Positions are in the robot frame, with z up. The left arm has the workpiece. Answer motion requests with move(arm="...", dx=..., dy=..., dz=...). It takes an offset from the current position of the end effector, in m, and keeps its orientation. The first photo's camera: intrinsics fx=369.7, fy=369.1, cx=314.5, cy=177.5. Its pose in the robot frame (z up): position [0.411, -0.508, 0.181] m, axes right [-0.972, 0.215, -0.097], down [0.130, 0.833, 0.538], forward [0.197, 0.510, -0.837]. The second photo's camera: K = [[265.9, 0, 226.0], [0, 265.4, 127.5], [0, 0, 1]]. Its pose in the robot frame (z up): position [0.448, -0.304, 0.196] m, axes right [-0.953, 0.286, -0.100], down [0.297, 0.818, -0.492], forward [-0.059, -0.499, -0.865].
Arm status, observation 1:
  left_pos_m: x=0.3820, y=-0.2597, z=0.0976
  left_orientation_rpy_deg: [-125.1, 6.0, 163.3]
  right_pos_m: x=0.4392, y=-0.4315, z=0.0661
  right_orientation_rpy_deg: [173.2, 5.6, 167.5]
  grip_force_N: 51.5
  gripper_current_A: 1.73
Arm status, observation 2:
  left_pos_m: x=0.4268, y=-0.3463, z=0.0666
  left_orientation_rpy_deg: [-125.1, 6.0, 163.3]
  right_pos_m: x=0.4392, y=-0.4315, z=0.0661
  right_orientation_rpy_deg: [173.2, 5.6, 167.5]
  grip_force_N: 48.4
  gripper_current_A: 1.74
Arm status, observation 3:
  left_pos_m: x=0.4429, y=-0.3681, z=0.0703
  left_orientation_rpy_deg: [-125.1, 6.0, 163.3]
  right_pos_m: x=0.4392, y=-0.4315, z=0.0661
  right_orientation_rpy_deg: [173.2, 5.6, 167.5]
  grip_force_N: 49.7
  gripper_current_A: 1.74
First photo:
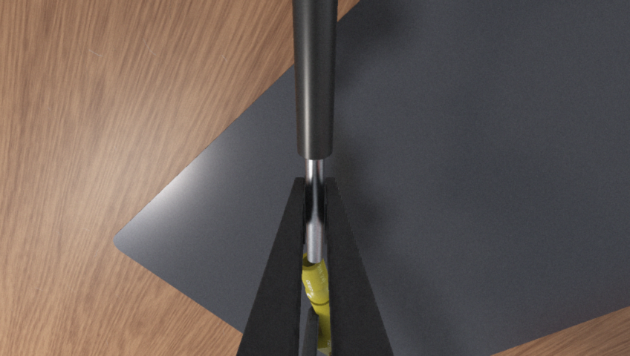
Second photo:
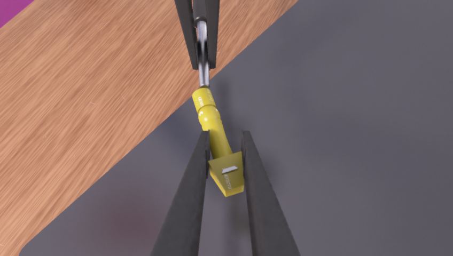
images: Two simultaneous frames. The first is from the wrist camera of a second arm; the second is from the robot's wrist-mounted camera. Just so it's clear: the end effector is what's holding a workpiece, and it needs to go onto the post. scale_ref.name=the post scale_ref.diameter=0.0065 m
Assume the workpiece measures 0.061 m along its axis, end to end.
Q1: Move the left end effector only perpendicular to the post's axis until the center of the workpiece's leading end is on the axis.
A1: move(arm="left", dx=-0.0022, dy=0.0006, dz=0.0012)
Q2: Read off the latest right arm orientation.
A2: [173.2, 5.6, 167.5]
